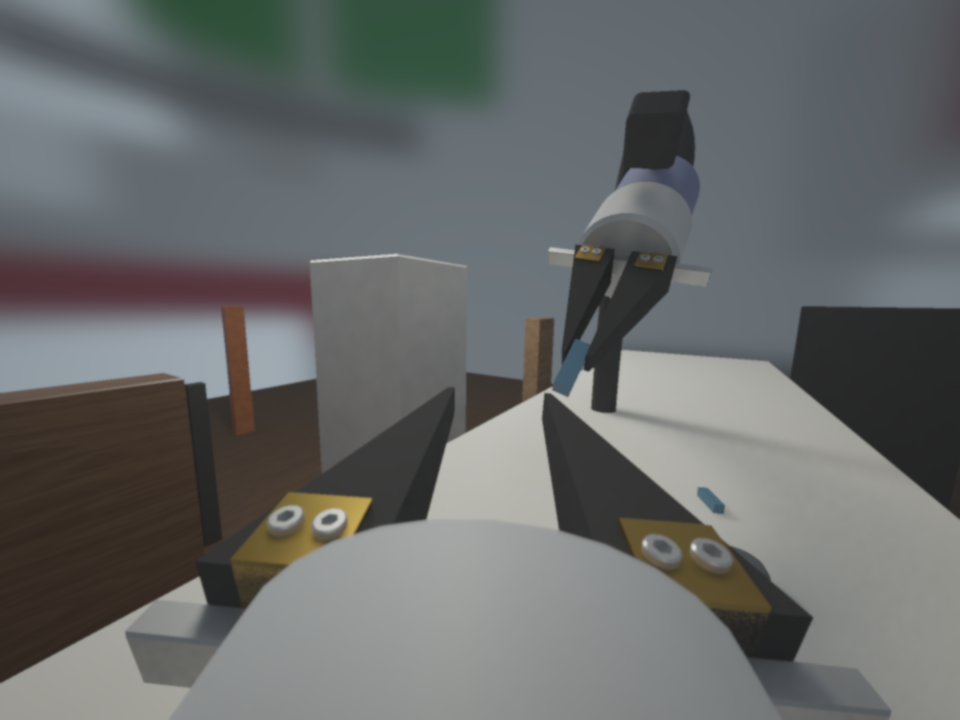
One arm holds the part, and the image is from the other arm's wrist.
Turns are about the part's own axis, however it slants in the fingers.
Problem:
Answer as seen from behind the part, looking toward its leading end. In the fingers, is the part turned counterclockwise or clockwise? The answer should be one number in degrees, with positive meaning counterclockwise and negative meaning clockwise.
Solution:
11
